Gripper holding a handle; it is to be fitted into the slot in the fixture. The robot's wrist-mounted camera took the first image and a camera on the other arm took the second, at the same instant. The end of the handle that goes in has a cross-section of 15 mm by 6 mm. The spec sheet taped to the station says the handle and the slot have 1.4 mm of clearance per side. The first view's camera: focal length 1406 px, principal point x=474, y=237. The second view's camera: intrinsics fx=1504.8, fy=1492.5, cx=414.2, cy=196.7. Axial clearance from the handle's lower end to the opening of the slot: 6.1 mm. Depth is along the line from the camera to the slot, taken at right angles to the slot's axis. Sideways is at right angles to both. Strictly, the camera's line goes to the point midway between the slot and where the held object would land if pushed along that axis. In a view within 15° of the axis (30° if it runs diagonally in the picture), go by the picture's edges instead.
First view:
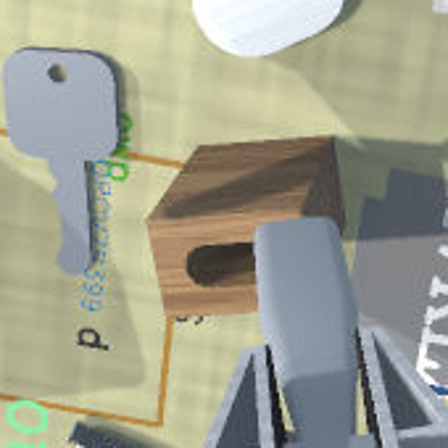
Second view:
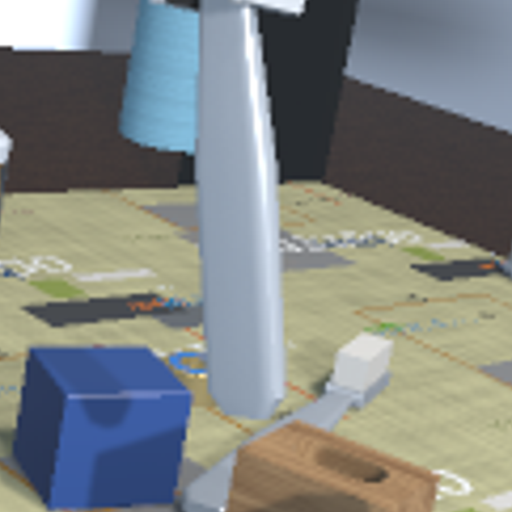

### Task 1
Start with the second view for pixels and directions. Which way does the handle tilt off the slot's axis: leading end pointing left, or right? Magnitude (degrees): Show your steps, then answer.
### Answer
Leading end at x=247, y=414
50 mm back along its center line: x=233, y=122
If it were straight, that would be at x=301, y=131
The difference has a component of 69.4 px left
At about 6.17 px/mm, that's 69.4 / 6.17 = 11.2 mm
Its back end leans asin(11.2 / 50) = 13° that way, so its leading end points right
=> 13 degrees right
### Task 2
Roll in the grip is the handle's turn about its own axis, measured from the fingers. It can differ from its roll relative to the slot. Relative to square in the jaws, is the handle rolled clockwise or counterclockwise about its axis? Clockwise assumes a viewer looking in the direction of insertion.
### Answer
Clockwise
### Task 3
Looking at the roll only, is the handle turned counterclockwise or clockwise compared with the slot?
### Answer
Clockwise
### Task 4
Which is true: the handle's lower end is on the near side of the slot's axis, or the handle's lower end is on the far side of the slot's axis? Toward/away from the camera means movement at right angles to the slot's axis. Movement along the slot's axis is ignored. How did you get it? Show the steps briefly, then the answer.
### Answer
The second view: leading end at x=247, y=414, slot at x=340, y=461
The first view: leading end at x=295, y=228, slot at x=231, y=265
Let g be the gap along the axis, d the offset away from the second view's camera, and s the offset to the right in the second view
s ≈ -17.0 mm
In the second view it looks 4.7 mm out along the axis: 0.92 g + 0.39 d + 0.01 s = 4.7
In the first view it looks 7.1 mm across the axis (right is positive): 0.87 d - 0.5 s = 7.1
Solving: g = 6.0 mm, d = -1.6 mm
=> Near side
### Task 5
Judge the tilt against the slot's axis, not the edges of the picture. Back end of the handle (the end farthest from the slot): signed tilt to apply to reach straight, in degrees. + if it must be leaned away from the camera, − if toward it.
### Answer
-3°
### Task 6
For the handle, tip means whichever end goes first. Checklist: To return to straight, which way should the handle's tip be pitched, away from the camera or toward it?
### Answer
The tip should be pitched 3° away from the camera.
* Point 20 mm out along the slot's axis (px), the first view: x=207, y=312
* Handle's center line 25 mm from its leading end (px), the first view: x=302, y=276
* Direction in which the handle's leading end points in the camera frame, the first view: [-0.17, -0.32, 0.93]
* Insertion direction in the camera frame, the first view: [0.05, -0.40, 0.92]
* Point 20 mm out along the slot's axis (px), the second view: x=362, y=353
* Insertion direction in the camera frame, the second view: [-0.20, 0.96, 0.22]
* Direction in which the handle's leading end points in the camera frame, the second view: [0.03, 0.99, 0.17]
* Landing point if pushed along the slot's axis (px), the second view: x=241, y=447
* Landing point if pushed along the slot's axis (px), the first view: x=301, y=215
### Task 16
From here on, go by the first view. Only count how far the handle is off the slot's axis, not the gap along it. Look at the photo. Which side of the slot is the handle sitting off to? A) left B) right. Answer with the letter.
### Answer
B
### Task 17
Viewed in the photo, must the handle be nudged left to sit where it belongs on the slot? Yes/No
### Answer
Yes
